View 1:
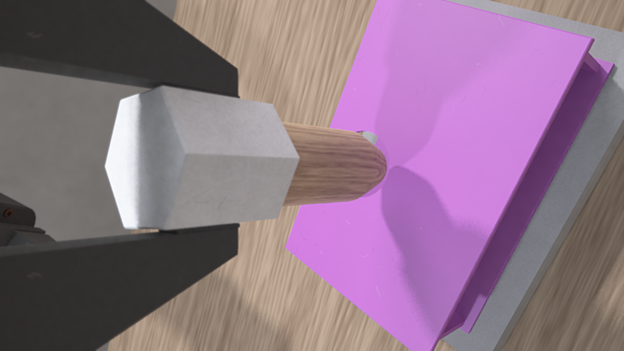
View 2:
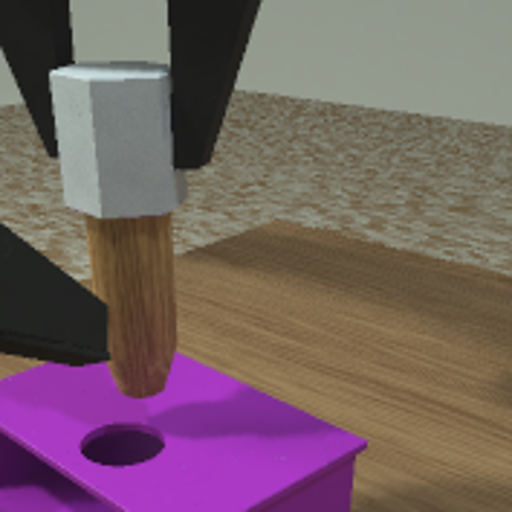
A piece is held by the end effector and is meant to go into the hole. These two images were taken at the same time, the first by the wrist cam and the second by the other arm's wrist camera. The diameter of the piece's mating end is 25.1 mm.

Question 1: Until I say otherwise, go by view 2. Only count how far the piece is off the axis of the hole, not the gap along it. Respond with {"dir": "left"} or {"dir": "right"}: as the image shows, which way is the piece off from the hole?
{"dir": "right"}
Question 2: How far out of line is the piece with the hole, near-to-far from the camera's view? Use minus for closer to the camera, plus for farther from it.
+11 mm
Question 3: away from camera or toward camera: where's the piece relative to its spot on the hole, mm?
away from camera, 11 mm
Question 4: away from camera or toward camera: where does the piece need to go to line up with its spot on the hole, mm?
toward camera, 11 mm
